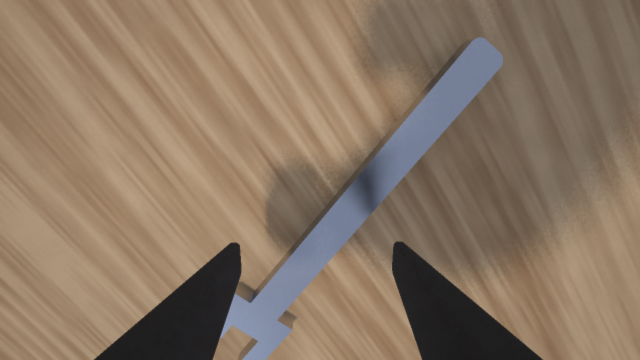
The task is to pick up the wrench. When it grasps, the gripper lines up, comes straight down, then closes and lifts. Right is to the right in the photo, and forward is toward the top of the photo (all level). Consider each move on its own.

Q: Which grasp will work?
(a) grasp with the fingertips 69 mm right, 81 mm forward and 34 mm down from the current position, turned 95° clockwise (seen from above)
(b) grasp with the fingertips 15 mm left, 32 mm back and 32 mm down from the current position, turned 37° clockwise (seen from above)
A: (b)
